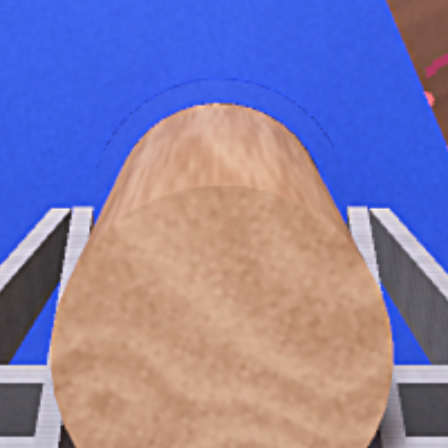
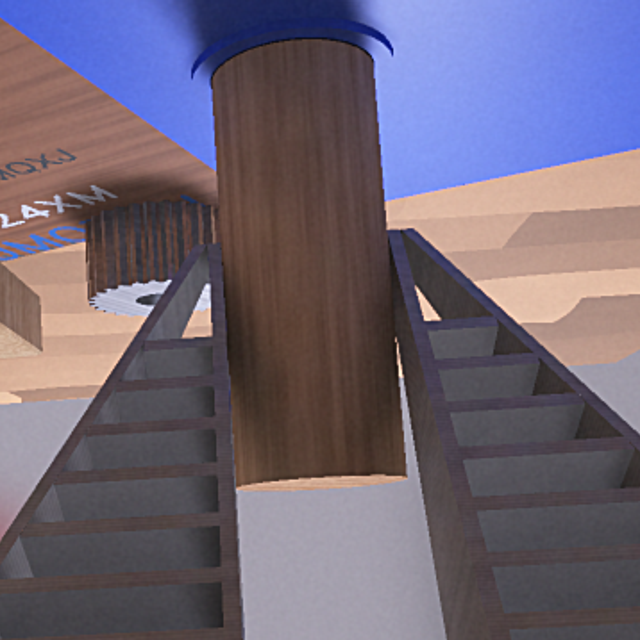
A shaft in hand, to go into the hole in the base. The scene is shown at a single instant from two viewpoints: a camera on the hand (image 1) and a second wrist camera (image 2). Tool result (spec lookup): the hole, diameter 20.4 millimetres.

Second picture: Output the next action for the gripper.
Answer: It's lined up and straight, so guide it straight in.
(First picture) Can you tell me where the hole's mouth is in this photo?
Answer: (219, 208)
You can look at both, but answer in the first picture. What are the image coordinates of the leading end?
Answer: (219, 208)
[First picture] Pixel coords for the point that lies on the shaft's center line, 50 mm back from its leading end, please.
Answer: (221, 353)
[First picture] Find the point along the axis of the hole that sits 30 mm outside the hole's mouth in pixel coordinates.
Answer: (219, 277)
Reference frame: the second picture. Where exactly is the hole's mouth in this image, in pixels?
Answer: (291, 77)
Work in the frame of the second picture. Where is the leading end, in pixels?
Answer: (292, 78)
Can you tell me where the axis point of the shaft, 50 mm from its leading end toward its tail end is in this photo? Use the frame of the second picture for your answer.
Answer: (320, 477)
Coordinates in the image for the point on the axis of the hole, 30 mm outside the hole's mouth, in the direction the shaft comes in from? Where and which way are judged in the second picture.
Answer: (309, 311)
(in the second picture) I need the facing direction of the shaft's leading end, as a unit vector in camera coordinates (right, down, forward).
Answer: [-0.05, -0.99, 0.13]
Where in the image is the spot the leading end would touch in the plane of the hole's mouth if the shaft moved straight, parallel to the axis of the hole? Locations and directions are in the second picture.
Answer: (291, 77)
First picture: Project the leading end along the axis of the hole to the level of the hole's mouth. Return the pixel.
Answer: (219, 207)
